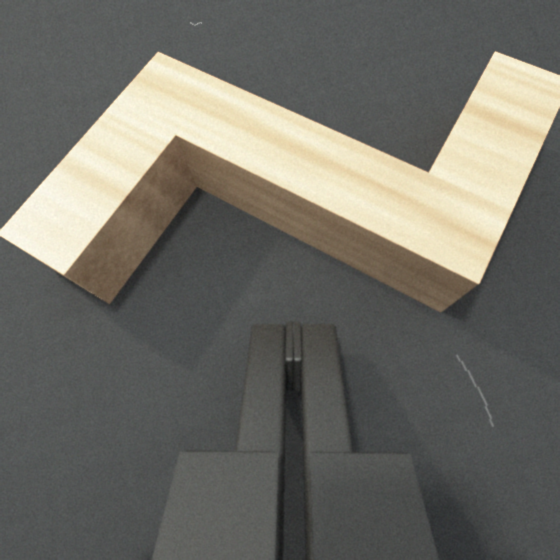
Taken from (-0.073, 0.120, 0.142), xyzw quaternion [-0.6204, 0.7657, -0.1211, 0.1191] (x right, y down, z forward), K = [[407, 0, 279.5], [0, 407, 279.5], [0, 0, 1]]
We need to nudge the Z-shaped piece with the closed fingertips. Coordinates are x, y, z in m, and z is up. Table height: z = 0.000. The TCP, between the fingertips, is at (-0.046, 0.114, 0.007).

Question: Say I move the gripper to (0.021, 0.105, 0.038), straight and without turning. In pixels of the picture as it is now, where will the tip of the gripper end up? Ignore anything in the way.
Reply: (276, 105)

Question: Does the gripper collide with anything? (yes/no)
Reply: yes

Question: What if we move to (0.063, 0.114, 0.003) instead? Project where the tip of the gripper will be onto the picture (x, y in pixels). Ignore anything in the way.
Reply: (239, 93)

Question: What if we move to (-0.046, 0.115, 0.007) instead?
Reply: (291, 336)
